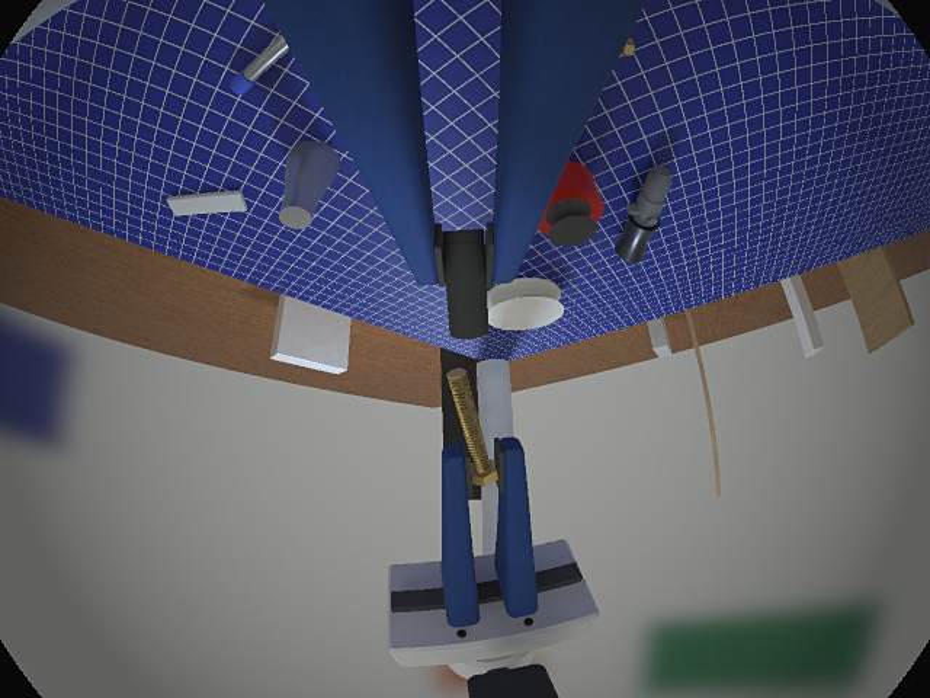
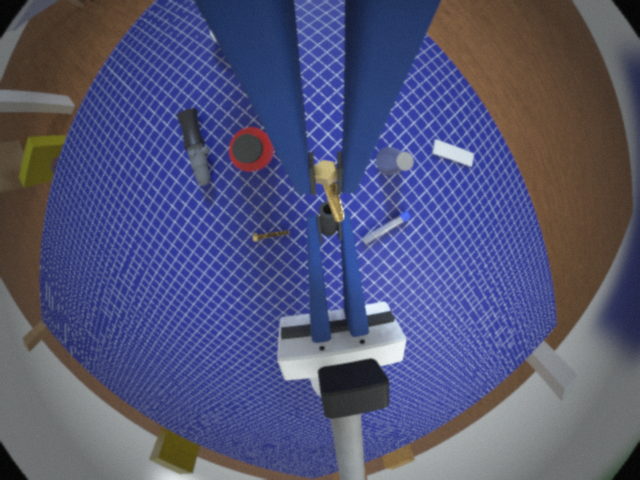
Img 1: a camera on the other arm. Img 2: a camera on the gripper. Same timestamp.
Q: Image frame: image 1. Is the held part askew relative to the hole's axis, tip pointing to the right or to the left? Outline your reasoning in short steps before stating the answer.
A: Tip at [456, 372]
30 mm back along its center line: [477, 449]
If it were straight, that would be at [462, 455]
The difference has a component of 14.8 px to the right
At about 2.98 px/mm, that's 14.8 / 2.98 = 5.0 mm
Its tail end leans asin(5.0 / 30) = 10° that way, so its tip points to the left
=> Left
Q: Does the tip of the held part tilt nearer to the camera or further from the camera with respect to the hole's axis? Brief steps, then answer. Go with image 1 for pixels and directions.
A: Tip at [456, 372]
30 mm back along its center line: [477, 449]
If it were straight, that would be at [462, 455]
The difference has a component of 3.7 px further from the camera
At about 1.74 px/mm, that's 3.7 / 1.74 = 2.1 mm
Its tail end leans asin(2.1 / 30) = 4° that way, so its tip points nearer to the camera
=> Nearer
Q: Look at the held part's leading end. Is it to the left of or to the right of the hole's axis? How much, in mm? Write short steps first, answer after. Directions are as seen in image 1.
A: Tip at [456, 372], hole at [469, 333]
Gap along the axis ≈ 8.5 mm
Pushed straight in, it lands at [454, 345]
Its miss has a component of 15.9 px to the left
Scale that way ≈ 3.33 px/mm
Offset = 15.9 / 3.33 = 4.8 mm
=> Left, 4.8 mm
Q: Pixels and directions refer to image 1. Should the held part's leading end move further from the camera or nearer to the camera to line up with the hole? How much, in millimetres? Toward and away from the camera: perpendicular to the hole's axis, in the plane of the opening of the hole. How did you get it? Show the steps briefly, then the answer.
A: Image 1: tip at [456, 372], hole at [469, 333]
Image 2: tip at [339, 217], hole at [328, 209]
Let g be the gap along the axis, d the offset away from image 1's camera, and s the offset to the right in image 1
s ≈ -4.8 mm
In image 1 it looks 11.1 mm out along the axis: 0.96 g - 0.28 d - 0.01 s = 11.1
In image 2 it looks -4.7 mm out along the axis: 0.45 g + 0.89 d - 0.11 s = -4.7
Solving: g = 8.5 mm, d = -10.2 mm
=> Further, 10.2 mm
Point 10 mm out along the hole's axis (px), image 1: [471, 363]
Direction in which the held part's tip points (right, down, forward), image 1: [-0.22, -0.89, -0.39]
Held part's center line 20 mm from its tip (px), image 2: [333, 198]
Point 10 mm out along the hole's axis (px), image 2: [328, 201]
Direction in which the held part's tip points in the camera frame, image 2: [0.21, 0.37, 0.90]
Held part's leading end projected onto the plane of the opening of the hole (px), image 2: [338, 223]
